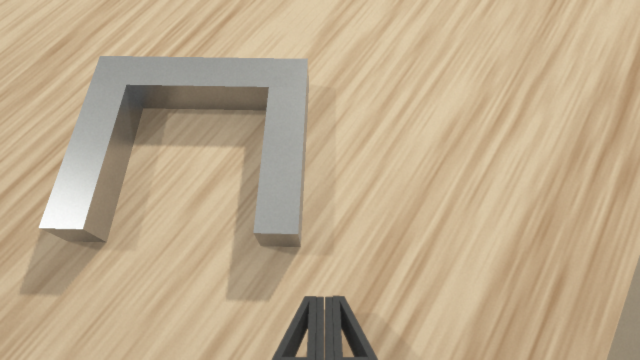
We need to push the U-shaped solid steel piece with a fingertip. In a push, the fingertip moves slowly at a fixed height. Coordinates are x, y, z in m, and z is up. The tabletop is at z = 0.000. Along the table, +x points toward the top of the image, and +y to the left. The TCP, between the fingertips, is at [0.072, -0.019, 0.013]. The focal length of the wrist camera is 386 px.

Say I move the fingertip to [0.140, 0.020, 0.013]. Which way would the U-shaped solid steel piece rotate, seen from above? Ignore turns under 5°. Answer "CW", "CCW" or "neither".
CCW

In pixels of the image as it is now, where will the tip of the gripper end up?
[228, 133]

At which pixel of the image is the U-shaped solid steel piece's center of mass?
[197, 127]

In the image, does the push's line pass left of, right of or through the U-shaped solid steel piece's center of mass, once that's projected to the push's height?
Right of it
